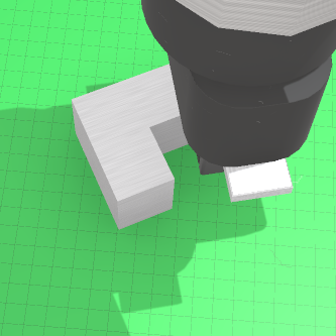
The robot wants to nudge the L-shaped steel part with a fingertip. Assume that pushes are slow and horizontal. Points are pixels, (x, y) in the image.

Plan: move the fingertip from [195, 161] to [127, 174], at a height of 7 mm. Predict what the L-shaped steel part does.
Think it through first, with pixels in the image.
In the image, it goes mostly left.
The center of mass is at [155, 128]. Projected to the push's height, it's at [154, 137].
The push's line passes below the center of mass.
Pushing left, below the center of mass, turns it clockwise.
Answer: It slides, and turns clockwise by about 20° (seen from above).
